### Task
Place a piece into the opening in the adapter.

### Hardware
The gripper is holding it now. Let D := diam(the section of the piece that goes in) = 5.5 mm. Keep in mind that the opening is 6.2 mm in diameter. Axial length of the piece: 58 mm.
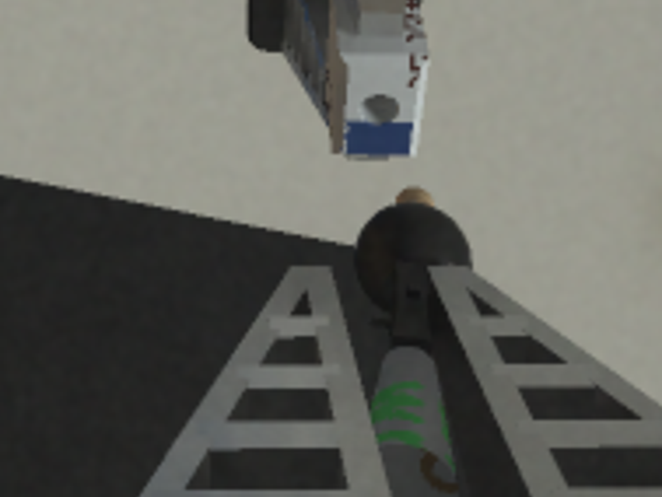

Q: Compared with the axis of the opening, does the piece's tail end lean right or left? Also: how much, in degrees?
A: Left, 6 degrees
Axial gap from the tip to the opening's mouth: 22.6 mm
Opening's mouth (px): [378, 110]
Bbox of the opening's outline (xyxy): [359, 95, 398, 124]
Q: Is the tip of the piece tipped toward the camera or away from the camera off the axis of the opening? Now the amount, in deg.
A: Away, 20 degrees
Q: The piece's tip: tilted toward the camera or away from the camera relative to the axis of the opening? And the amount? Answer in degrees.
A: Away, 20 degrees
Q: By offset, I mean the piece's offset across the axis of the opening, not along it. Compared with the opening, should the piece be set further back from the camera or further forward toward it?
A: Further back
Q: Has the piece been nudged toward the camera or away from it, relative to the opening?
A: Toward it
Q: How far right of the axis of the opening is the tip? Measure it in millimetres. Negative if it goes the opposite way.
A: 2.9
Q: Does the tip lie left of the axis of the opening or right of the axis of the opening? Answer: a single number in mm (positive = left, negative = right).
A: -2.9
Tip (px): [414, 203]
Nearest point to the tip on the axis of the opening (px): [395, 212]
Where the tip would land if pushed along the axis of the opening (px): [396, 101]
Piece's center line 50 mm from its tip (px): [407, 430]
